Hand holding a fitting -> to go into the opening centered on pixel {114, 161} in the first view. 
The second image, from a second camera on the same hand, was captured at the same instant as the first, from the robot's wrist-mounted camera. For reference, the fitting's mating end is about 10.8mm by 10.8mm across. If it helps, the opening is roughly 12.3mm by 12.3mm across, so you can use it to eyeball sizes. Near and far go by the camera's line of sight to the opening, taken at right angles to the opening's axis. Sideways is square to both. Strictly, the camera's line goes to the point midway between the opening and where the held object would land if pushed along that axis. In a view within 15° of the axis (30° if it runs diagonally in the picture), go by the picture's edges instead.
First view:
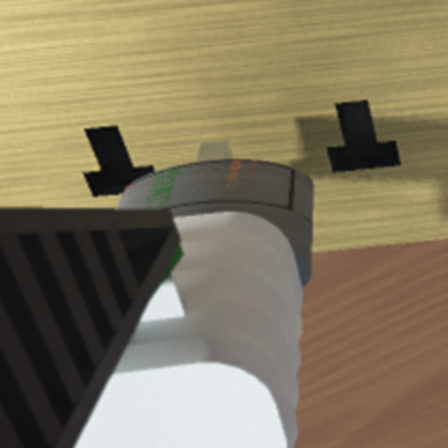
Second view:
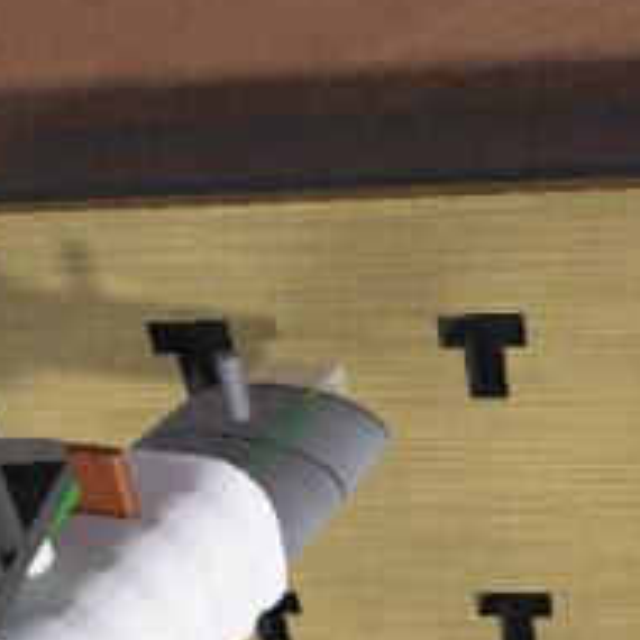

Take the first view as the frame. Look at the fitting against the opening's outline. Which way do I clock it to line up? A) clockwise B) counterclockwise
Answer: B
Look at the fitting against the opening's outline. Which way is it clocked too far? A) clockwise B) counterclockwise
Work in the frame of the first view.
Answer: A
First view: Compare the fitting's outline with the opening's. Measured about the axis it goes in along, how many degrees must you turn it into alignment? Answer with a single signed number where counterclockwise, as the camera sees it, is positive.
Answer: +3 degrees
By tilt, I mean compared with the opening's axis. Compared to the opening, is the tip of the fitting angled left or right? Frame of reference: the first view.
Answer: Left.
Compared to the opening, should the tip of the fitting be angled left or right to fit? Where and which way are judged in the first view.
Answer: Right.
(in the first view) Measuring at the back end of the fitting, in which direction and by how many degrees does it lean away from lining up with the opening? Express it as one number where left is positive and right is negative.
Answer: -7°
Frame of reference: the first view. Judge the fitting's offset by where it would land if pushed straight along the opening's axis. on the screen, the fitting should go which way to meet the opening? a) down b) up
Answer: a
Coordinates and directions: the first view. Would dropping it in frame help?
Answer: Yes
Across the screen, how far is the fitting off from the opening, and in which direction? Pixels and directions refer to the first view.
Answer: 21.3 mm to the right
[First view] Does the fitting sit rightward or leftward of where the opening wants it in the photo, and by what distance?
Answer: Rightward, 21.3 mm
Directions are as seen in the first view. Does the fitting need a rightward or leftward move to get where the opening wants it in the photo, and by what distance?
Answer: Leftward, 21.3 mm
